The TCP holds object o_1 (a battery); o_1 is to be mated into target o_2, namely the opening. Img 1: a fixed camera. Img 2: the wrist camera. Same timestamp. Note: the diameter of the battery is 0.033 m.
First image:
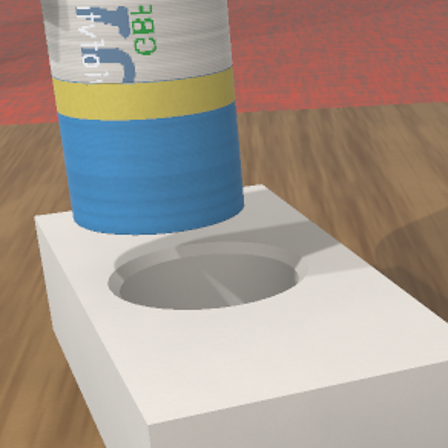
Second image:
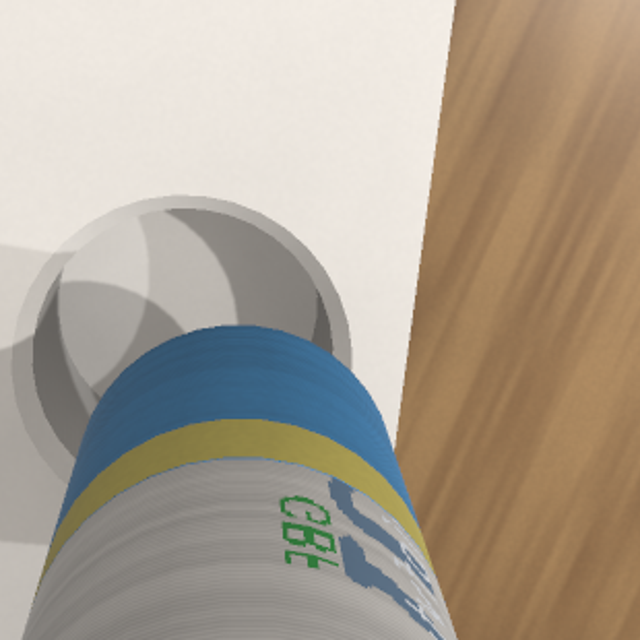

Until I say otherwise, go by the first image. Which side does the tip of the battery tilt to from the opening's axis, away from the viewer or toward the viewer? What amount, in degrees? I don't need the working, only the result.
toward, 1 deg
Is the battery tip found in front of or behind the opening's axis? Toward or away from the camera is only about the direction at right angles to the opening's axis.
behind
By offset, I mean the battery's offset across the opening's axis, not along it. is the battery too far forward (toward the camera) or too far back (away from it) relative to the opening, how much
too far back, 5 mm
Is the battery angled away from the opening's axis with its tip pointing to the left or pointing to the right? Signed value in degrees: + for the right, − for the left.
0
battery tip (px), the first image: (160, 212)
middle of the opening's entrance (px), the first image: (209, 273)
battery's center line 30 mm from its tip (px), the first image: (141, 54)
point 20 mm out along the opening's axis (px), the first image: (199, 174)
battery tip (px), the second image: (236, 477)
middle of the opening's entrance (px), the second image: (182, 363)
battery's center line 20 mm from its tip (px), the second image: (238, 601)
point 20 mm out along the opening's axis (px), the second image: (175, 444)
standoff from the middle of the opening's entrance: 12 mm
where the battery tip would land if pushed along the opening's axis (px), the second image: (234, 426)
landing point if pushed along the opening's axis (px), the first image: (166, 268)
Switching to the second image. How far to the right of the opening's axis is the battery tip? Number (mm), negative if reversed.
6
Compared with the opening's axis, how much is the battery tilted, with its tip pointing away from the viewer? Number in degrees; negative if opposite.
-1
